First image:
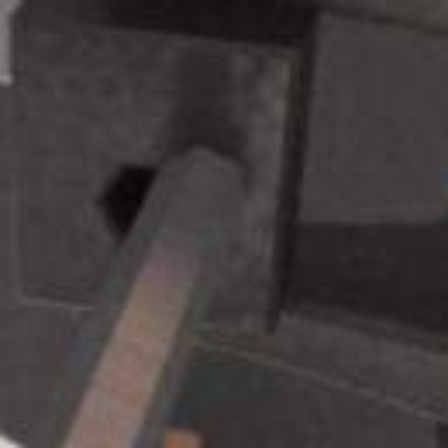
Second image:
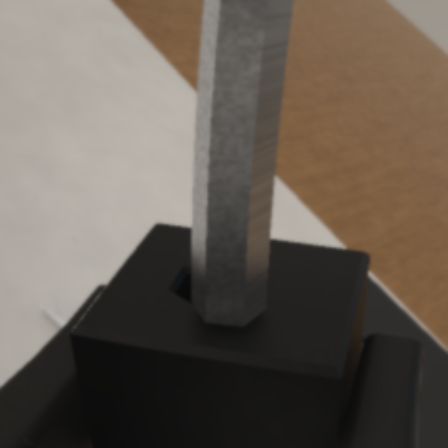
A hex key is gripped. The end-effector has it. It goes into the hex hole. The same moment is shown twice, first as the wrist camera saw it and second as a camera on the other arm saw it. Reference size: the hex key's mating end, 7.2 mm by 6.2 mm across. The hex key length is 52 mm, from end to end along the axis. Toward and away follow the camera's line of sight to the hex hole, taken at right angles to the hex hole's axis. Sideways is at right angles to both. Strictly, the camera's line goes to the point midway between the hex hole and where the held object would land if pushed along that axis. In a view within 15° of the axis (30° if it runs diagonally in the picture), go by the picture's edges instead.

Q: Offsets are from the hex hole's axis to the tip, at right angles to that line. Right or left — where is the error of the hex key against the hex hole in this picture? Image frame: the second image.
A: Right

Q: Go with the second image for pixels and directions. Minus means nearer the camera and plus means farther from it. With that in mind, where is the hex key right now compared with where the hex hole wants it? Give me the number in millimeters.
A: -5.1 mm

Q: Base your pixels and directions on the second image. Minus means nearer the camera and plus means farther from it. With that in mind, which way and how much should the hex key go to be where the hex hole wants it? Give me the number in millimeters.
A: +5.1 mm

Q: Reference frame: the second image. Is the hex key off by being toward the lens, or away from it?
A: Toward the lens, 5.1 mm.

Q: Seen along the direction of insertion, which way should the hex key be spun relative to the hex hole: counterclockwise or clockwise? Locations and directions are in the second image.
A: It should be spun counterclockwise.

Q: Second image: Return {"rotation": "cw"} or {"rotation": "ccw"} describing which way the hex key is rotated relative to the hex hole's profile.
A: {"rotation": "cw"}

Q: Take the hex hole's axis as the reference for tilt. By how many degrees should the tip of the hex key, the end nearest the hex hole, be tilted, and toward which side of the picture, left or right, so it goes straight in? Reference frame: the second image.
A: 2° to the right

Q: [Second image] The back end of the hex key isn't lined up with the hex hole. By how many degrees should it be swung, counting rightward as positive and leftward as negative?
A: -2°
